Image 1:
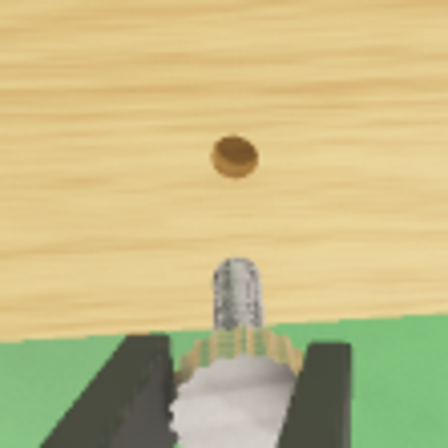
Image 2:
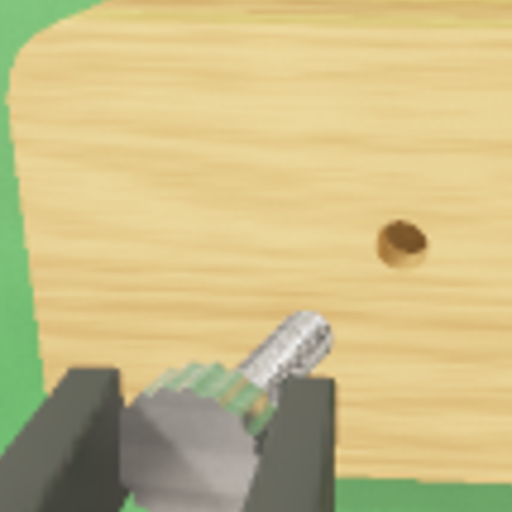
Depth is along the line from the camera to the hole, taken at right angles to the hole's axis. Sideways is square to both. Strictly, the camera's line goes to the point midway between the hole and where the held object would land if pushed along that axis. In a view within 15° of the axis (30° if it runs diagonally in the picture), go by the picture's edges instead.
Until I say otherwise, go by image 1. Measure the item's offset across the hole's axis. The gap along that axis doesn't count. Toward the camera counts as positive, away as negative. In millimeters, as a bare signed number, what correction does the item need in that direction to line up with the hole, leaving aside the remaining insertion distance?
1.6

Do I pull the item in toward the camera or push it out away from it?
Pull it in toward the camera, 1.6 mm.

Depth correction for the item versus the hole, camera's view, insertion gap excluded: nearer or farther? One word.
nearer

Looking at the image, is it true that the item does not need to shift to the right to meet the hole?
Yes

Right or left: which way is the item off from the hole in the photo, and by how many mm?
Right, 4.4 mm

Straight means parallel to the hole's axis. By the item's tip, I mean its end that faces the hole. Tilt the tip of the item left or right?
Right

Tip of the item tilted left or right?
Left

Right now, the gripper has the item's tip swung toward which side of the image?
Left
